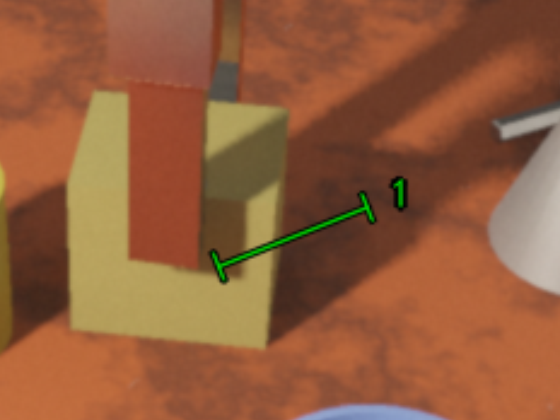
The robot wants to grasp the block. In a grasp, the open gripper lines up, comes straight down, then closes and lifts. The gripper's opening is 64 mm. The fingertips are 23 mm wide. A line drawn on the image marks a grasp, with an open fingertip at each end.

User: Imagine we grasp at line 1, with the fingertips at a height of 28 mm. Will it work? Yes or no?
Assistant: No
